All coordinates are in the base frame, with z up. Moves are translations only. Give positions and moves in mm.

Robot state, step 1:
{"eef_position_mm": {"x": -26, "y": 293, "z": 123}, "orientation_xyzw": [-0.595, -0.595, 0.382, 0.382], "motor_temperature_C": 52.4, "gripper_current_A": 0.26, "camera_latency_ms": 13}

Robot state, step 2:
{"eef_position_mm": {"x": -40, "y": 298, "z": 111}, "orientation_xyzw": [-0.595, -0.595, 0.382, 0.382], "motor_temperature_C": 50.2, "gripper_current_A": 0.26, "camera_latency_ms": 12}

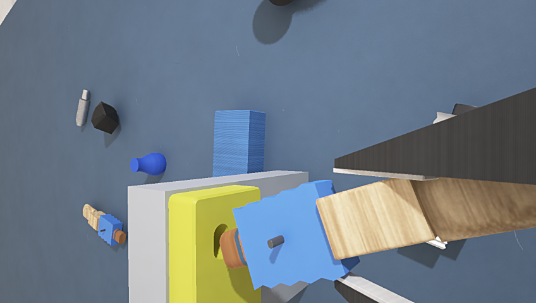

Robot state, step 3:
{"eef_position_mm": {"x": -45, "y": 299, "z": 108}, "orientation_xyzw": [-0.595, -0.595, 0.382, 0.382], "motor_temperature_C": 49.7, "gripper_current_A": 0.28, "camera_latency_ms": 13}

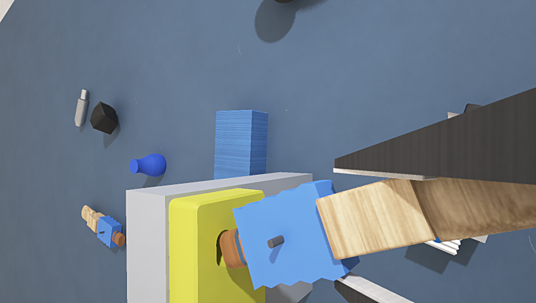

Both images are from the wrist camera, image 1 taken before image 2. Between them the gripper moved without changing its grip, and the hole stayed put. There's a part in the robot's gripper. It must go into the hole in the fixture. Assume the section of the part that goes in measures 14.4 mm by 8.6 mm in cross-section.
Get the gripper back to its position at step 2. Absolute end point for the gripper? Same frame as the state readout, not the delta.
{"x": -40, "y": 298, "z": 111}
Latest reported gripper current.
0.28 A
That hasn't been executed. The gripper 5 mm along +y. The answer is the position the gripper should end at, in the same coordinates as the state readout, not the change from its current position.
{"x": -45, "y": 304, "z": 108}
